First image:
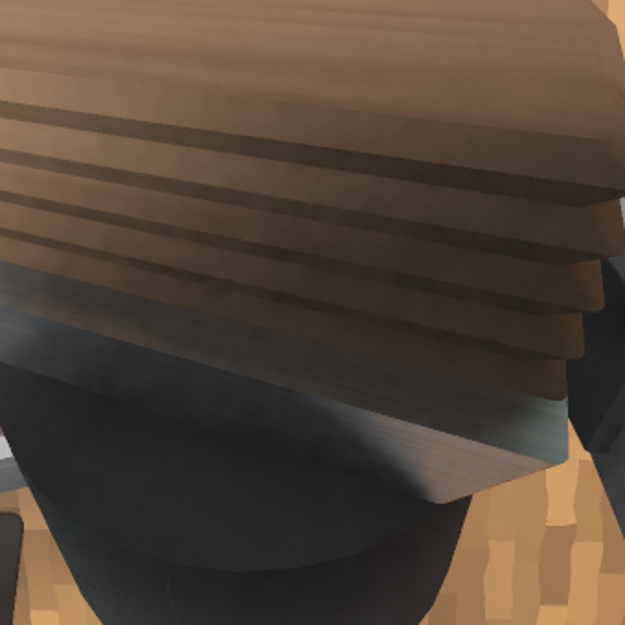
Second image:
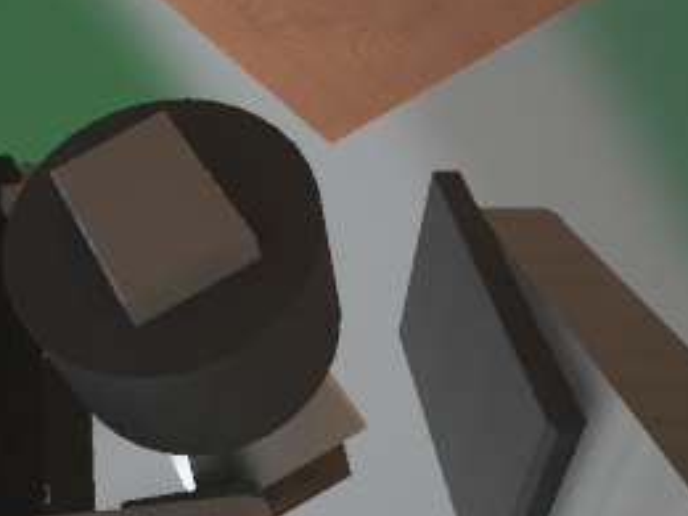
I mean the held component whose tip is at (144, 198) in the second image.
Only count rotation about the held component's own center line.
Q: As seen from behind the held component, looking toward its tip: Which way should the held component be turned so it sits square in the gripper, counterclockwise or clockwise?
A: Counterclockwise
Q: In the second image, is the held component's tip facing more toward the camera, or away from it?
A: Toward
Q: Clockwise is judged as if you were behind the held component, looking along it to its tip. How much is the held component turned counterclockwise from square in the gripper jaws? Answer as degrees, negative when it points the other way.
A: -22
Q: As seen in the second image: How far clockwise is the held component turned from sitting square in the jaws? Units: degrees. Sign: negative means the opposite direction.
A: -22
